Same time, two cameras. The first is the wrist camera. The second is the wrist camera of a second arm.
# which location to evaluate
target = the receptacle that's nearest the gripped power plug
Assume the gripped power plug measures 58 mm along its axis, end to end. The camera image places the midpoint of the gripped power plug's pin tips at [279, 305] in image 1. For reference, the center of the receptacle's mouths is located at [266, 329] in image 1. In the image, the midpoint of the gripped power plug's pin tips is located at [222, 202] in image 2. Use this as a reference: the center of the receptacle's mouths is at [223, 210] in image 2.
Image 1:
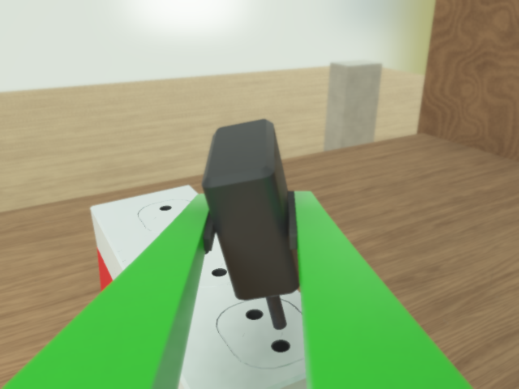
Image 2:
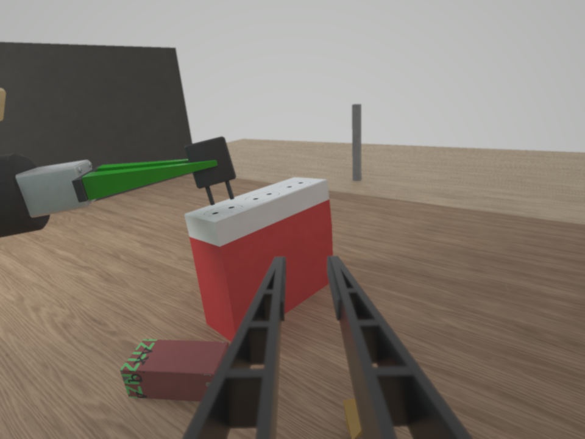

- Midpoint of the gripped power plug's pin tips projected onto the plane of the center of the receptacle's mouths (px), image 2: [224, 211]
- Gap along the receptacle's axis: 9 mm
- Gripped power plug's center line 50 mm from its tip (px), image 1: [245, 171]
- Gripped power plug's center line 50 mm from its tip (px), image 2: [206, 150]
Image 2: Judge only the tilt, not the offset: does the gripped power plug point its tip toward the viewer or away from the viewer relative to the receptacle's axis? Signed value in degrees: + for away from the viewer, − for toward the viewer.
-9.5
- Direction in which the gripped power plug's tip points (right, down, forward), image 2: [0.26, 0.95, 0.17]
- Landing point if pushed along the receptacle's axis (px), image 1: [280, 328]
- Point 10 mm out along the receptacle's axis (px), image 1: [265, 304]
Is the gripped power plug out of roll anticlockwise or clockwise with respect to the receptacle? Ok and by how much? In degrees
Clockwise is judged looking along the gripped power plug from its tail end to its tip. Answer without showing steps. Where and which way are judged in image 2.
Clockwise, 28.3°
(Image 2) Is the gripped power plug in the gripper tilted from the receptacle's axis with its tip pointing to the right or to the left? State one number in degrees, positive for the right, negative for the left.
5.8
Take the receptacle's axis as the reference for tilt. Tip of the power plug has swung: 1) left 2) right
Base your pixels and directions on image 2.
2
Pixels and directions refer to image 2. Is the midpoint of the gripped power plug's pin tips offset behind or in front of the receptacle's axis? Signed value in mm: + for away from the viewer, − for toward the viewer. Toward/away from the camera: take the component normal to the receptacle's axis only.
-4
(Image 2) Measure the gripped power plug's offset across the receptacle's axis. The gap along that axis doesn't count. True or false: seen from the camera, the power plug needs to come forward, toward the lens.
False
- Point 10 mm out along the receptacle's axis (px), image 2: [221, 200]
